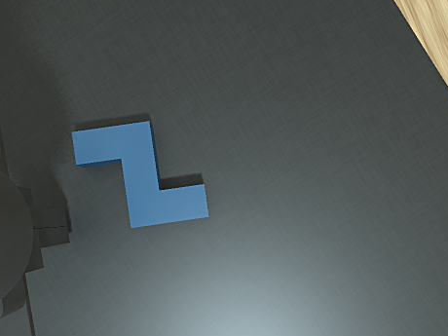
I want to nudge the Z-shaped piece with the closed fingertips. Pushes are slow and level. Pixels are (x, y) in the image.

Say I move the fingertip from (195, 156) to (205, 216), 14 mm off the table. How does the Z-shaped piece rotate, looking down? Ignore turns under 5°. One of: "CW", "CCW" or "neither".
CW
